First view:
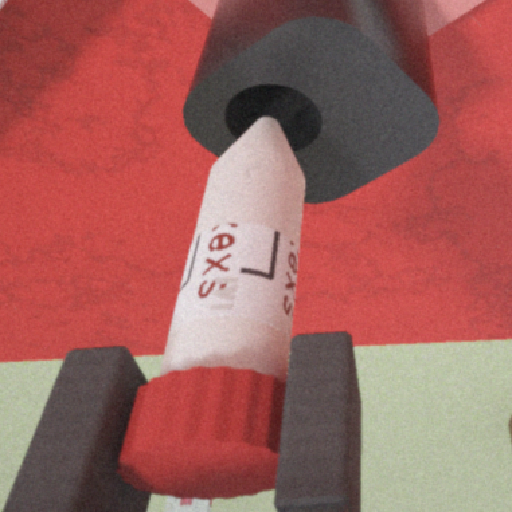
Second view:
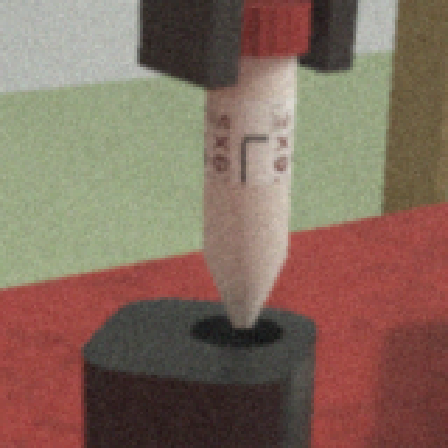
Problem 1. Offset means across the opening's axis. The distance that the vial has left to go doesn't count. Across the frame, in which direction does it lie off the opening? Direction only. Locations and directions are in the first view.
left

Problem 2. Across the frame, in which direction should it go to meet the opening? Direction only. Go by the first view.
right

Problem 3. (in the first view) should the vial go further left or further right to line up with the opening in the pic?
further right
